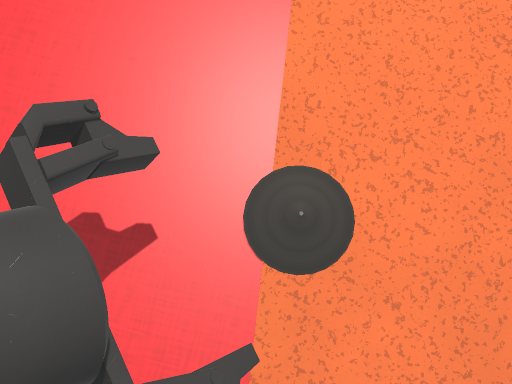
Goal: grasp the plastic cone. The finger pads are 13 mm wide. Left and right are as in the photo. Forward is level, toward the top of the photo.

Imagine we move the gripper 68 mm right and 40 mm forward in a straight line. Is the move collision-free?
Yes.
